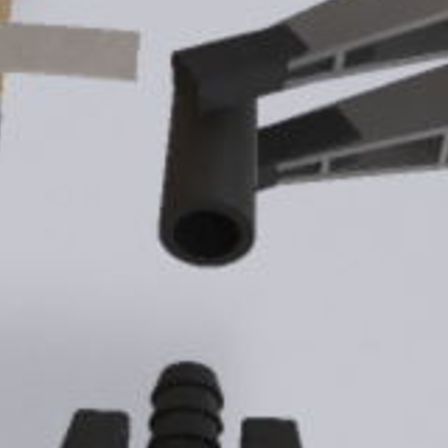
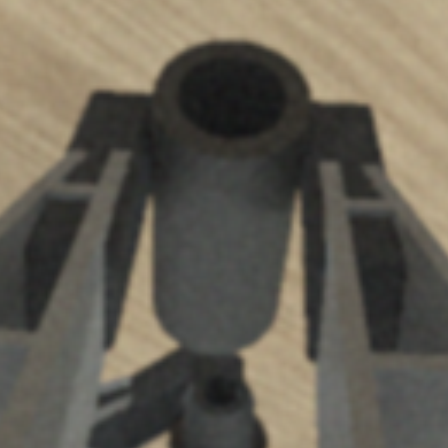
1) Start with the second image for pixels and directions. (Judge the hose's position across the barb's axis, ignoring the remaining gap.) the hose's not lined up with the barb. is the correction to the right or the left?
to the right
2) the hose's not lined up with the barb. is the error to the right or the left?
to the left
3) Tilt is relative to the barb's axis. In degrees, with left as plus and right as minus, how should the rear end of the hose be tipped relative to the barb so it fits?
+2°
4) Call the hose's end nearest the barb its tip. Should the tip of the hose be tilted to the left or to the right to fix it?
The tip should be tilted to the right.
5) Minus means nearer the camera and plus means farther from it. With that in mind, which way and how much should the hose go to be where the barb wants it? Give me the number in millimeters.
+2 mm
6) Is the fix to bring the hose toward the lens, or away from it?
Away from the lens, 2 mm.
